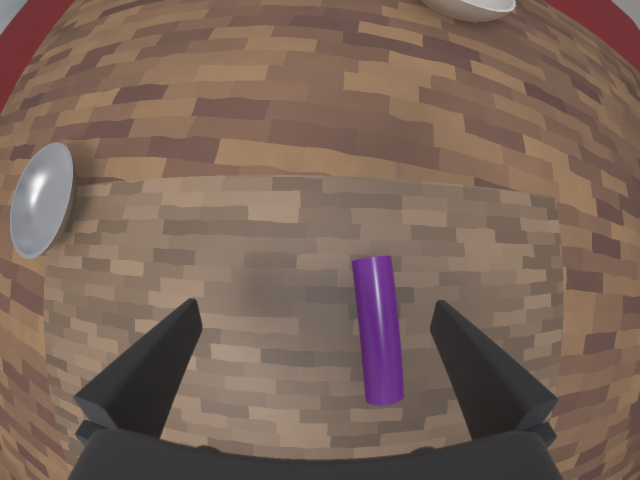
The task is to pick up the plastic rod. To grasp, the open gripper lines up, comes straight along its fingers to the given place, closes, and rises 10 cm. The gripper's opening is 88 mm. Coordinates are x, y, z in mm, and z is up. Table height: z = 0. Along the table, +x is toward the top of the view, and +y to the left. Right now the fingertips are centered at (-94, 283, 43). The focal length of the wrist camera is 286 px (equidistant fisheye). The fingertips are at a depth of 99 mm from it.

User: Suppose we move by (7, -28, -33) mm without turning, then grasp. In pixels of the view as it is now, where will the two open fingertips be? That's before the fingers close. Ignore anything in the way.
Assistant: (281, 295) and (456, 292)

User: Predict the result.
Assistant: It's held firmly, and lifts cleanly.

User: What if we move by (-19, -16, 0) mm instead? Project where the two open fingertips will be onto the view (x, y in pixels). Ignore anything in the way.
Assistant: (241, 365) and (467, 357)

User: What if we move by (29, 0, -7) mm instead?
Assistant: (208, 241) and (424, 242)

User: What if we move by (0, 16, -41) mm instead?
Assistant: (203, 305) and (372, 309)

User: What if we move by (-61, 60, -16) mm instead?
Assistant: (119, 413) and (281, 443)
